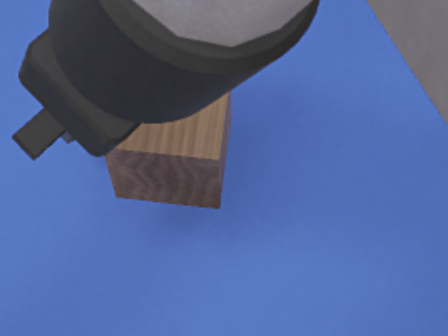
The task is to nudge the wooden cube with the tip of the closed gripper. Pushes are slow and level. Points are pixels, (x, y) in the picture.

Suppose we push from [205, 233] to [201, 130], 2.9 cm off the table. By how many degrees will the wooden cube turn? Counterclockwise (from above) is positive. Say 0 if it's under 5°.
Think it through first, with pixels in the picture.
In the picture, it goes mostly up.
The center of mass is at [172, 131].
The push's line passes right of the center of mass.
Pushing up, right of the center of mass, turns it counterclockwise.
Answer: 34
